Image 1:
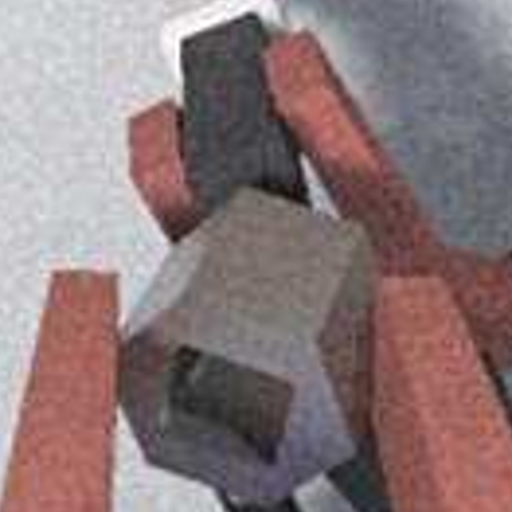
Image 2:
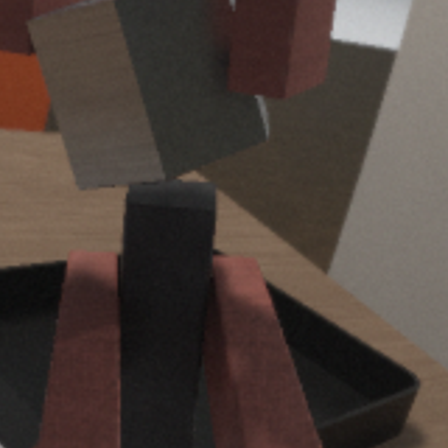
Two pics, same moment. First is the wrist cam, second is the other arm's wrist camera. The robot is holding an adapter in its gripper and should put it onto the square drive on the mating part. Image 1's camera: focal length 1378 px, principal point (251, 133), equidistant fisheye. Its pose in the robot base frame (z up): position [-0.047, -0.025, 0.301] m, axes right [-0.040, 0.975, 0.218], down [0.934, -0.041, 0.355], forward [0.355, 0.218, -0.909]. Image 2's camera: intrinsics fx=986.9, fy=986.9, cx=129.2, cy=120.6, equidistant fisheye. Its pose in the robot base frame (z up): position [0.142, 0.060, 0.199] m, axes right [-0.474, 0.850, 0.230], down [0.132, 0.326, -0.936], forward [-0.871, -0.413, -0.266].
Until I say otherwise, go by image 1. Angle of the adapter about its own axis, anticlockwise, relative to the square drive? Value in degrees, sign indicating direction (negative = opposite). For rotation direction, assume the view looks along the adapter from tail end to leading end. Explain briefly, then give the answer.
Across its leading end, its midline runs from (176, 254) to (391, 325)
Matched to the square drive, that would run from (183, 306) to (388, 271)
So it's rolled about 33° clockwise
Answer: -33

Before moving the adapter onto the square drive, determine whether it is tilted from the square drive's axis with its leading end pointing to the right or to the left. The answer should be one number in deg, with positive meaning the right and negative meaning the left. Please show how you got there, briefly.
Leading end at (282, 289)
20 mm back along its center line: (232, 394)
If it were straight, that would be at (297, 385)
The difference has a component of 66.0 px to the left
At about 9.48 px/mm, that's 66.0 / 9.48 = 7.0 mm
Its tail end leans asin(7.0 / 20) = 20° that way, so its leading end points to the right
Answer: 20

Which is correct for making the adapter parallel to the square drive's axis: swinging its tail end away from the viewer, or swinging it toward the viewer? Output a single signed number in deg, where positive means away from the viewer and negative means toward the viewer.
-3

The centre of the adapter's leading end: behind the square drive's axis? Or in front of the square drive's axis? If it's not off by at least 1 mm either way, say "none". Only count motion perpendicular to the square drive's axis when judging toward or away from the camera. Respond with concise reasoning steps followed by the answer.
Image 1: leading end at (282, 289), square drive at (250, 201)
Image 2: leading end at (177, 153), square drive at (172, 192)
Let g be the gap along the axis, d the offset away from image 1's camera, and s the offset to the right in image 1
s ≈ 2.3 mm
In image 1 it looks 10.8 mm out along the axis: 0.45 g + 0.89 d - 0.01 s = 10.8
In image 2 it looks 5.1 mm out along the axis: 0.95 g - 0.3 d - 0.08 s = 5.1
Solving: g = 8.1 mm, d = 8.1 mm
Answer: Behind
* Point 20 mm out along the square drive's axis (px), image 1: (261, 284)
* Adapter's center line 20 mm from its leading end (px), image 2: (134, 6)
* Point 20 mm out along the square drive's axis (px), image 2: (184, 53)
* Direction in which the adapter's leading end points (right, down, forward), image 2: [0.28, 0.95, 0.16]
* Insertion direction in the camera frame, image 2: [-0.07, 0.97, 0.24]
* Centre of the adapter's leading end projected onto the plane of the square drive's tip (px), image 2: (172, 211)
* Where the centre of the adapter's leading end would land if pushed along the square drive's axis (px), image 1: (277, 256)

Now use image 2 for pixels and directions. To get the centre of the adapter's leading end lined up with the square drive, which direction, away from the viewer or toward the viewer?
Away

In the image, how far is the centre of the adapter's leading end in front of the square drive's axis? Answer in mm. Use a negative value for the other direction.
8.4
